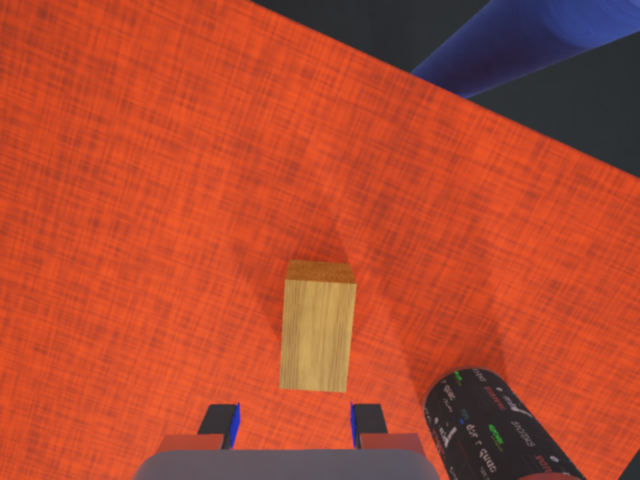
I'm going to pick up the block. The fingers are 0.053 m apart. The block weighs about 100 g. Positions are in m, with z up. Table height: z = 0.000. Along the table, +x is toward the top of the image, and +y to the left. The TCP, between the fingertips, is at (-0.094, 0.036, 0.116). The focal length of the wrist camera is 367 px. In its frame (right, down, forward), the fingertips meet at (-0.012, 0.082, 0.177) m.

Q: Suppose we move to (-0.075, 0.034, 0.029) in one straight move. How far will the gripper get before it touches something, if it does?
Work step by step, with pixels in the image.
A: Path of the gripper's tip: (295, 411) to (304, 303)
Height above the table: 0.116 m to 0.029 m
After 0.071 m, a finger hits the block at (353, 312).
Answer: About 0.071 m

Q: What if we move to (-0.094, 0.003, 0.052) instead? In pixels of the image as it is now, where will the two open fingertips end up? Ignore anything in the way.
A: (311, 345) and (392, 344)

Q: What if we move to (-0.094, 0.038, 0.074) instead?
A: (251, 364) and (340, 364)

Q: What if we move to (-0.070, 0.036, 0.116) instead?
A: (237, 366) and (351, 366)

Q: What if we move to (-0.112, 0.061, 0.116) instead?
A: (190, 443) and (298, 442)
